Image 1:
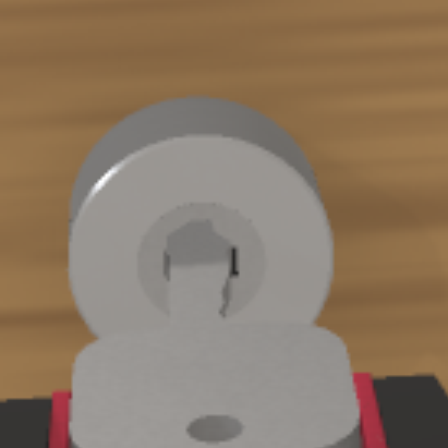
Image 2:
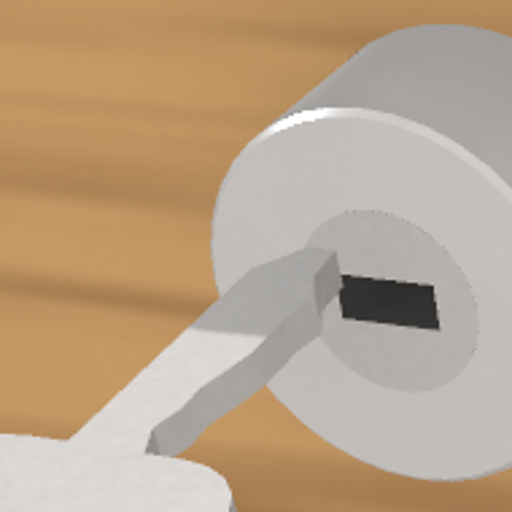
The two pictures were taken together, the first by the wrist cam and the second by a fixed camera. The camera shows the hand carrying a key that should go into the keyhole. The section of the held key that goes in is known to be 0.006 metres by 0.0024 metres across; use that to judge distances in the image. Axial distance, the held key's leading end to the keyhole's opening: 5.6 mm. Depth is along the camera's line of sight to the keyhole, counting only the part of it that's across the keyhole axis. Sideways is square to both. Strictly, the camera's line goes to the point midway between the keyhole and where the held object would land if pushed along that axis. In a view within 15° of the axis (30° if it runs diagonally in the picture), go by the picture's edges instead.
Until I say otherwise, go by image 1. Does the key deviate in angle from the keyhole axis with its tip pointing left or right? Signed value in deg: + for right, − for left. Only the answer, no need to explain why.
1
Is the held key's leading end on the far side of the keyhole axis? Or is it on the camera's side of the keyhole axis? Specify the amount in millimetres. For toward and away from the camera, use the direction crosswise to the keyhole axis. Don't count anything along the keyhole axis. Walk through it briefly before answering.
Image 1: tip at (201,232), keyhole at (201,263)
Image 2: tip at (325,266), keyhole at (387,301)
Let g be the gap along the axis, d the offset away from image 1's camera, and s the offset to the right in image 1
s ≈ 0.3 mm
In image 1 it looks -2.7 mm out along the axis: 0.37 g + 0.93 d = -2.7
In image 2 it looks 1.2 mm out along the axis: 0.67 g + 0.46 d - 0.59 s = 1.2
Solving: g = 5.6 mm, d = -5.1 mm
So: 5.1 mm to the camera's side
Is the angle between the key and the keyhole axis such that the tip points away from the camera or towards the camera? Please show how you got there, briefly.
If it were straight, the key would be seen about 21° from end-on
It's seen about 24° from end-on
Its tail end leans 24 - 21 = 3° away from the camera, so its tip points towards the camera
So: towards
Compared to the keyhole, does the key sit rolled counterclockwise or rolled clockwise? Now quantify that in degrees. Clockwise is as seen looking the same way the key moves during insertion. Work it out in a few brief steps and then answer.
Across its tip, its midline runs from (191,233) to (211,231)
Matched to the keyhole, that would run from (191,232) to (211,231)
So it's rolled about 1° counterclockwise
So: 1° counterclockwise
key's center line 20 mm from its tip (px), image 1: (208,332)
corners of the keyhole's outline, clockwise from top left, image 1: (164,250), (236,246), (238,276), (166,280)
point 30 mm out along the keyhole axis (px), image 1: (218,403)
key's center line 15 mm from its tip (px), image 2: (185,403)
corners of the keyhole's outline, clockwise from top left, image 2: (334,273), (433,285), (440,330), (342,318)
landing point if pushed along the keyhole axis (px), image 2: (373,222)
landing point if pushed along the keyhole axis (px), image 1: (198,210)
